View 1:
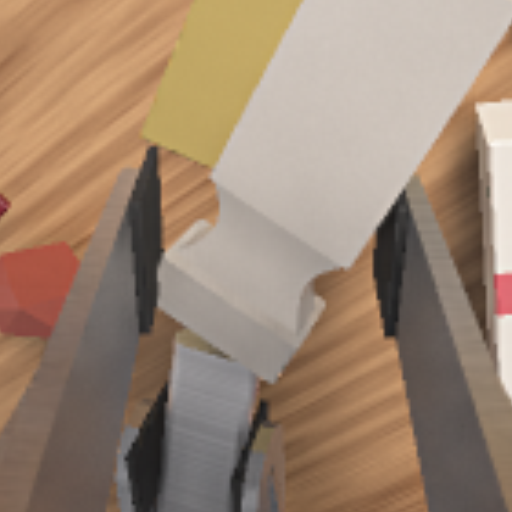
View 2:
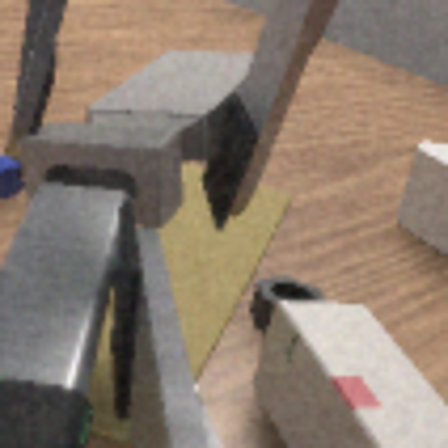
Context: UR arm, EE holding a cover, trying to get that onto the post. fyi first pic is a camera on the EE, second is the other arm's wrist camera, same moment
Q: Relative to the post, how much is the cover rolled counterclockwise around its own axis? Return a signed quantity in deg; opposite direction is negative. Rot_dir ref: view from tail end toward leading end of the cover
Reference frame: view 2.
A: -9
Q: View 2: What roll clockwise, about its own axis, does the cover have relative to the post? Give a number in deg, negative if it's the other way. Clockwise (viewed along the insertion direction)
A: 9
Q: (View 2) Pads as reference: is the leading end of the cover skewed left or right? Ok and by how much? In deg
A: 24 degrees left
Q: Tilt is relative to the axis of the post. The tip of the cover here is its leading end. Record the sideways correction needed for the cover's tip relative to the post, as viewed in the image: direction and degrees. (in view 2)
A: Right, 16°
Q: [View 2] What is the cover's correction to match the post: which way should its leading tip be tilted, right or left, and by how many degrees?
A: Right, 16 degrees
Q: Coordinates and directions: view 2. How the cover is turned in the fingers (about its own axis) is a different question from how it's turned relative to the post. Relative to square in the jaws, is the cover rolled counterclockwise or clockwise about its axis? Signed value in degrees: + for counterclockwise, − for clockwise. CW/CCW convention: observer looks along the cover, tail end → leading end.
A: -24
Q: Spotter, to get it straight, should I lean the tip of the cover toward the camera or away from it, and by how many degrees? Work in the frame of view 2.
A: Toward the camera, 5°
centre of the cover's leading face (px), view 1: (223, 319)
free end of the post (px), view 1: (219, 347)
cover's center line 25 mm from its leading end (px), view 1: (290, 209)
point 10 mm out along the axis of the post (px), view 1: (226, 301)
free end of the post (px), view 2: (84, 200)
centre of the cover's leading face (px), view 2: (90, 183)
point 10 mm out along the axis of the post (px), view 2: (93, 175)
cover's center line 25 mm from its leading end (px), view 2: (147, 134)
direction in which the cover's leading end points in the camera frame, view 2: [-0.40, 0.32, -0.86]
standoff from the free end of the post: 6.4 mm
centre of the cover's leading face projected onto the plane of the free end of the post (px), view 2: (84, 199)
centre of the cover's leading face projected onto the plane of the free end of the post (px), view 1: (219, 347)
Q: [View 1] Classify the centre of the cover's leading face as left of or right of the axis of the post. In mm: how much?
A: 0.0 mm
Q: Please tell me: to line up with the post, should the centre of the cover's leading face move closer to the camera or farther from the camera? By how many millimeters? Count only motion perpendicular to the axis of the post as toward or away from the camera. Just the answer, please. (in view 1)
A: 0.1 mm farther
